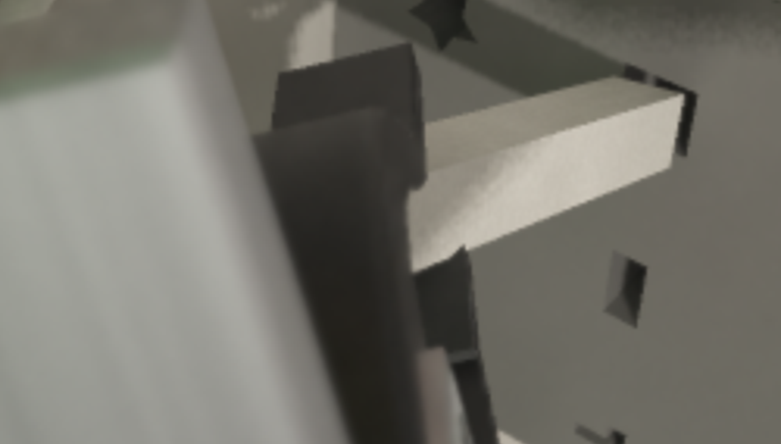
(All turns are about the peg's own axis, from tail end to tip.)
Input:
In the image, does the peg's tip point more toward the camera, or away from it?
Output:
away
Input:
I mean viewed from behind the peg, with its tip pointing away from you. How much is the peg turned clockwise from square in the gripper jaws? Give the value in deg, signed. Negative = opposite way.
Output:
+15
